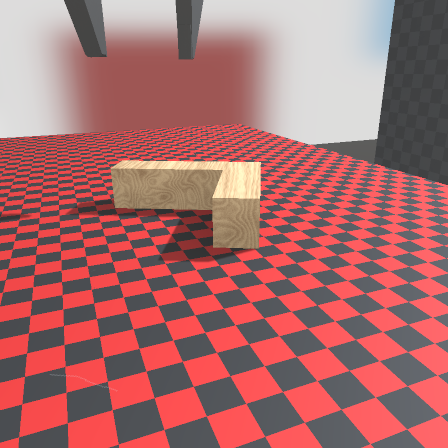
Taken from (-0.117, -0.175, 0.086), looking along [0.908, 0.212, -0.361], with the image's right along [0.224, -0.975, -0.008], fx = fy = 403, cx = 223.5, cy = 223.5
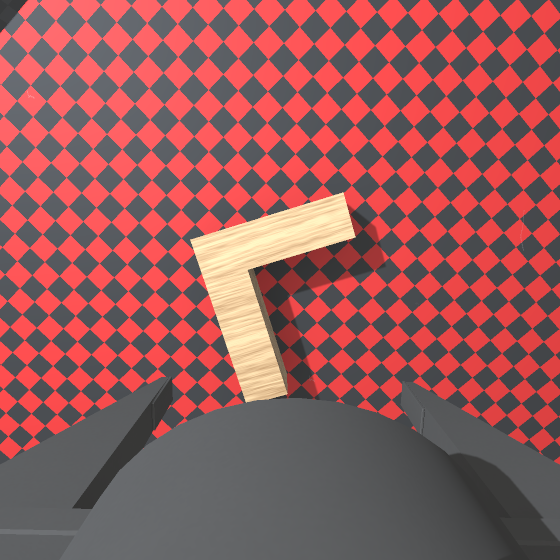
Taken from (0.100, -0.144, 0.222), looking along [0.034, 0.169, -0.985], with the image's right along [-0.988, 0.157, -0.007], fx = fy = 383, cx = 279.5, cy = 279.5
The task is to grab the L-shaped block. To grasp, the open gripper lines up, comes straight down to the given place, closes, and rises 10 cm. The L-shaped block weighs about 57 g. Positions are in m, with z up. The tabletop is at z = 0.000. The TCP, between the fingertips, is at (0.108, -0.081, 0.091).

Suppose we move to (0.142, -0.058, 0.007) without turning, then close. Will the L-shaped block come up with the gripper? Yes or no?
Yes

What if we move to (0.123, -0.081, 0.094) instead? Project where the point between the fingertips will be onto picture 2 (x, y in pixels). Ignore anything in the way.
(245, 401)

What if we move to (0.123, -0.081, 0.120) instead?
(236, 443)

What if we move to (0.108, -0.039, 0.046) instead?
(298, 426)

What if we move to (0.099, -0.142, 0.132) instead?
(288, 221)
